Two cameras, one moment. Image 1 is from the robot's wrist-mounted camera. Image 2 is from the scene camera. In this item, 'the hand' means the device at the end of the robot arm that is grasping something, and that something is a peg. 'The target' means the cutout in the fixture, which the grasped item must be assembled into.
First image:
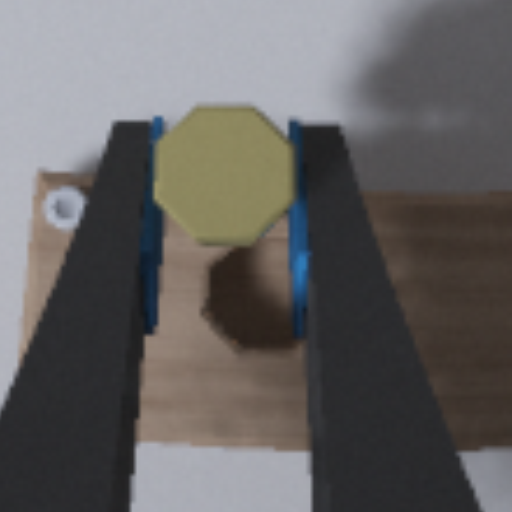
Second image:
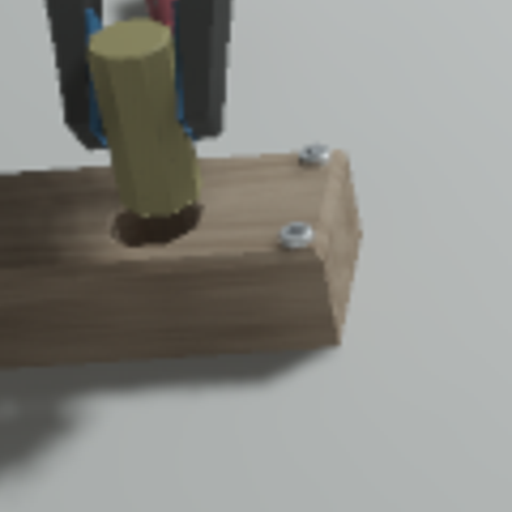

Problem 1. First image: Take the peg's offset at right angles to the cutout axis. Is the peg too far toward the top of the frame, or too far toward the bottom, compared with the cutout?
Too far toward the top

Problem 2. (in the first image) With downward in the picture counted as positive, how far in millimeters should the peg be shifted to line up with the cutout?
+14 mm

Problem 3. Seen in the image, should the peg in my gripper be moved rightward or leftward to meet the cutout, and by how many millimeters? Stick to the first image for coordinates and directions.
Rightward, 6 mm

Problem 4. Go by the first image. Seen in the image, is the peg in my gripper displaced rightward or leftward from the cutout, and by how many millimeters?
Leftward, 6 mm
